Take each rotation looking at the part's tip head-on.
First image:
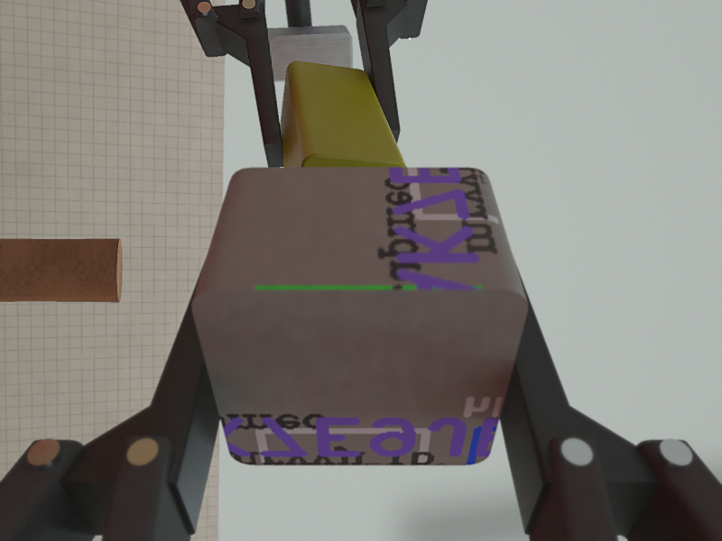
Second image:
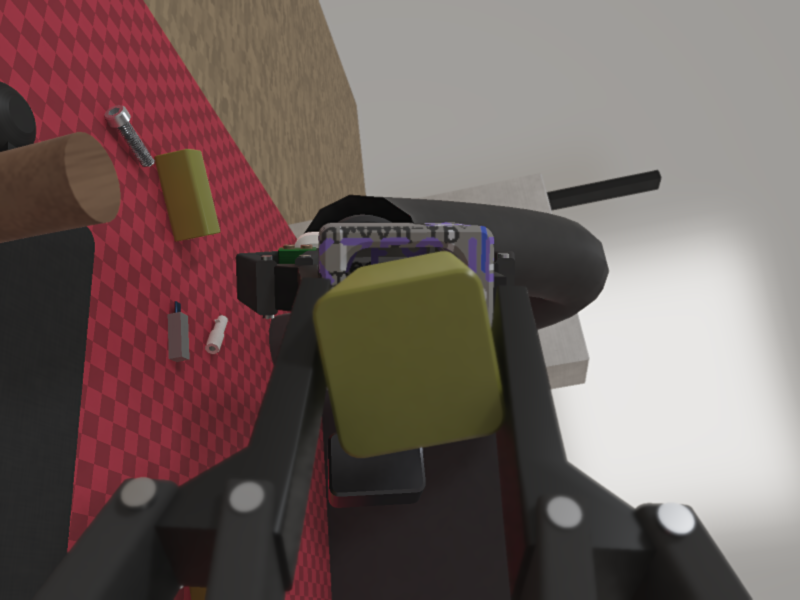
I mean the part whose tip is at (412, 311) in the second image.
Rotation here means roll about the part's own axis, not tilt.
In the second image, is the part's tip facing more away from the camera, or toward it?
away
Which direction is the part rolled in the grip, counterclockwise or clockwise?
clockwise
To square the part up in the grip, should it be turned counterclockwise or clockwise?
counterclockwise
